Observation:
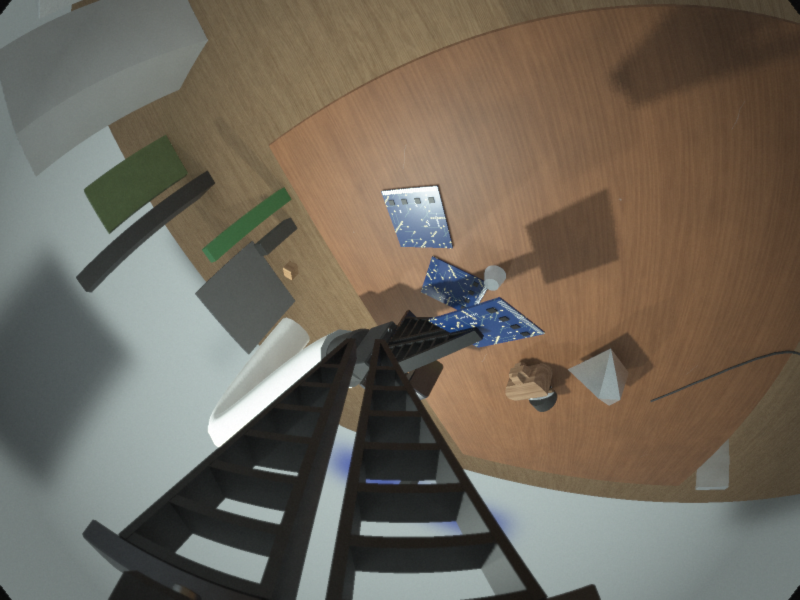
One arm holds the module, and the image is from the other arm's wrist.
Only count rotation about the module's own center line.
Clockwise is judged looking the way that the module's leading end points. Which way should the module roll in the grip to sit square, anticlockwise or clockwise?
anticlockwise
